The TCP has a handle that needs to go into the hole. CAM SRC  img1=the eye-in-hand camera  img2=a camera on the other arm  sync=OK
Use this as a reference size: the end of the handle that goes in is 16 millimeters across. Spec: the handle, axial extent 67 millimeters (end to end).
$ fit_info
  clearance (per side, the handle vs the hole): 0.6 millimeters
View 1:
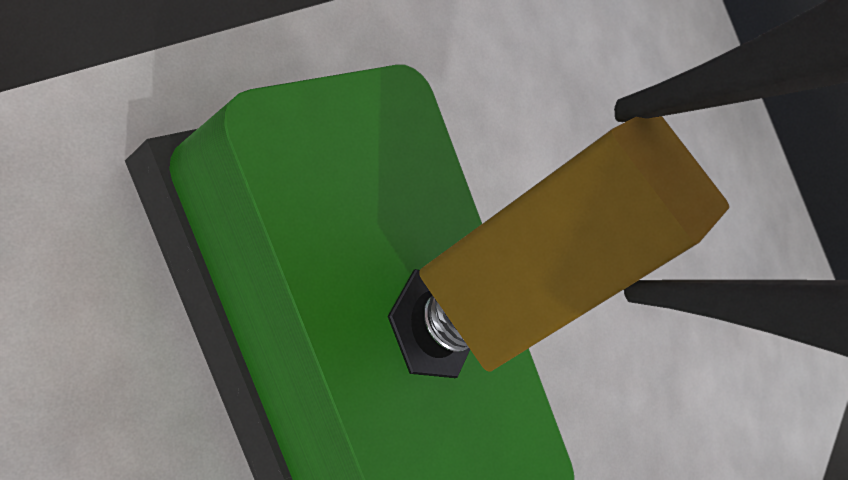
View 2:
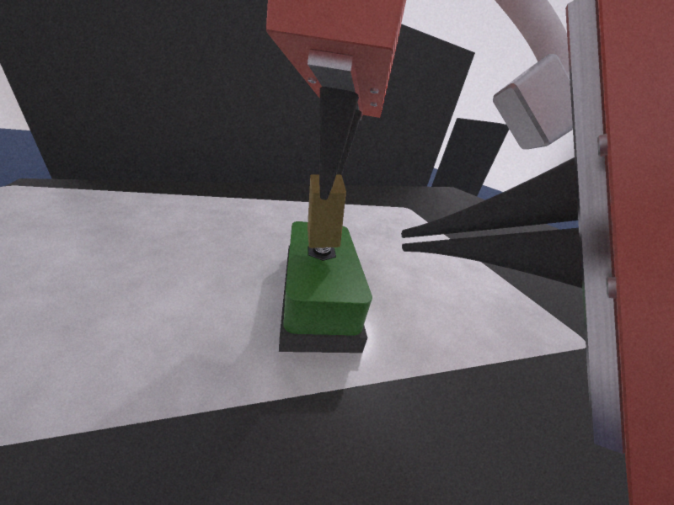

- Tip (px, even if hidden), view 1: (448, 322)
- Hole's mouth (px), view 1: (437, 323)
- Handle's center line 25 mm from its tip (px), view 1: (515, 277)
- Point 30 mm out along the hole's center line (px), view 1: (528, 310)
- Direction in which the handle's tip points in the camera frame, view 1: [-0.57, 0.49, 0.66]
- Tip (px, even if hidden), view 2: (322, 247)
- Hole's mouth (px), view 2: (321, 251)
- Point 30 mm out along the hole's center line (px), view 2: (326, 221)
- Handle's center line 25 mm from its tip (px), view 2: (324, 227)
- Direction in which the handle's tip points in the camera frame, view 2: [-0.07, 0.65, 0.75]
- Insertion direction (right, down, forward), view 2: [-0.14, 0.84, 0.52]
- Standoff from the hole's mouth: 4.1 mm
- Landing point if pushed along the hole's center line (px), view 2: (322, 250)
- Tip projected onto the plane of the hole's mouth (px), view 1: (437, 324)

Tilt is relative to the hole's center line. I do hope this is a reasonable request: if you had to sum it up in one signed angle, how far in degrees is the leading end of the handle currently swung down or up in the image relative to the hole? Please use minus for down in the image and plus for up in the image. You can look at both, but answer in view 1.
-17.9°

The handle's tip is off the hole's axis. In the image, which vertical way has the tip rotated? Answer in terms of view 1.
Down

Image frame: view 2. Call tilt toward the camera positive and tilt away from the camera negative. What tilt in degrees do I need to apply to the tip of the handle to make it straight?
+17.7°

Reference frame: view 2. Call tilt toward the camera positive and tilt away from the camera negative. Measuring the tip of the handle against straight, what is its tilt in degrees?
-17.7°
